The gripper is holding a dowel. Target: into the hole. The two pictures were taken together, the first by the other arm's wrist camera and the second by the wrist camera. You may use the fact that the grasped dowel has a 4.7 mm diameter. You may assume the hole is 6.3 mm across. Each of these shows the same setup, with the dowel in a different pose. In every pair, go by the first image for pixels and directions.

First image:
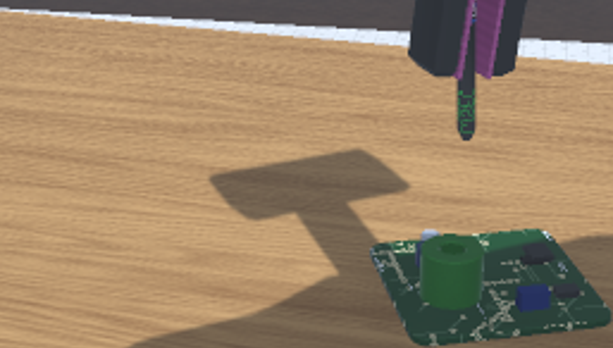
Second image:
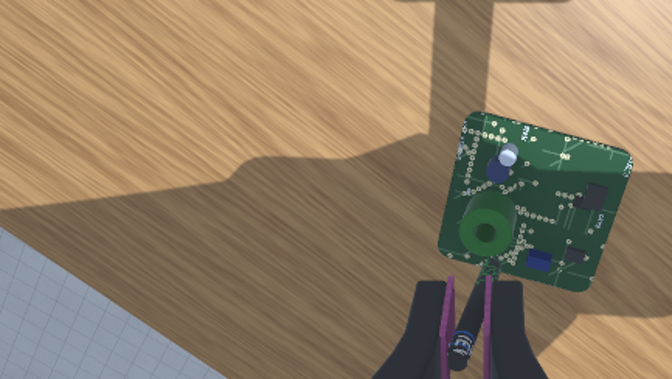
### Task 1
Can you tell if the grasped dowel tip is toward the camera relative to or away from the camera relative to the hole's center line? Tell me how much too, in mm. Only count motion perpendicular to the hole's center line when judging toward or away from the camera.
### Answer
away, 9.1 mm
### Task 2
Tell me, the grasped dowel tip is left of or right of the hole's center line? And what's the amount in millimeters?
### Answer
right, 2.1 mm
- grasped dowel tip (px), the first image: (466, 139)
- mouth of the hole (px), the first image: (452, 247)

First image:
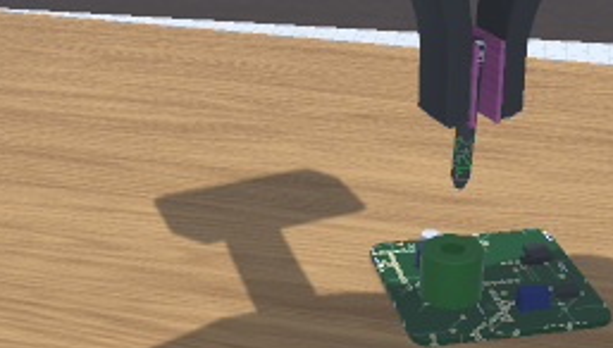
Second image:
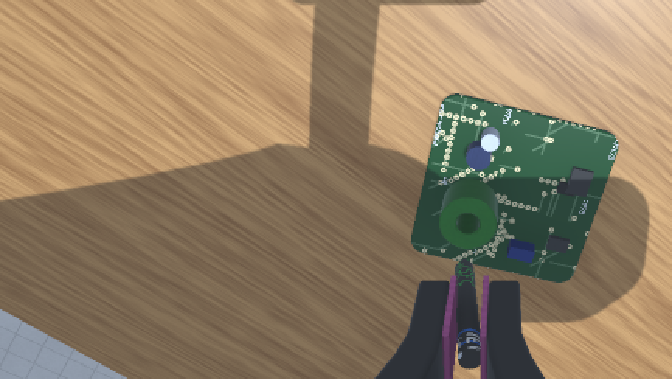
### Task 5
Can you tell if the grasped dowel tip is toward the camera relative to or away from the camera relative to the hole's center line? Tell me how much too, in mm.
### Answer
toward, 1.4 mm
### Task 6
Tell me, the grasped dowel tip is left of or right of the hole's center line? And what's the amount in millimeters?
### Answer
right, 0.9 mm
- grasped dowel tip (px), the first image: (459, 187)
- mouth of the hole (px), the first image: (452, 247)

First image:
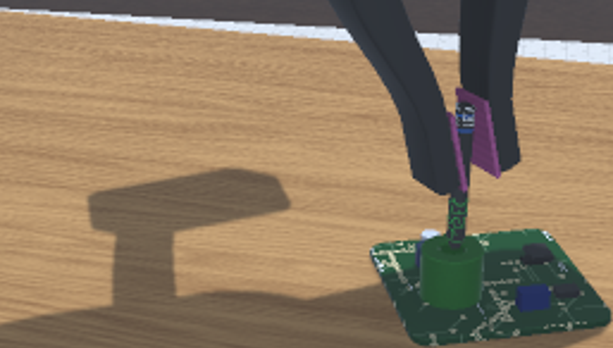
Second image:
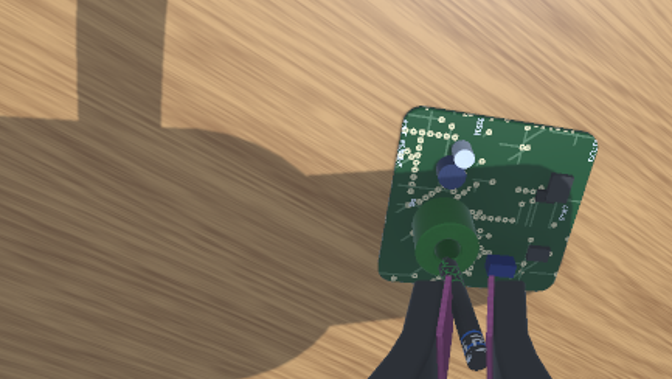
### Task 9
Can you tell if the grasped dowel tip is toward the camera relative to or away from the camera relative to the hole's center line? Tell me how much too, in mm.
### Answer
toward, 2.1 mm
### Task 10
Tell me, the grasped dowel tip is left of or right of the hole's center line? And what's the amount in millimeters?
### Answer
right, 0.5 mm
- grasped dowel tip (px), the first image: (454, 247)
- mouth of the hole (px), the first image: (452, 247)
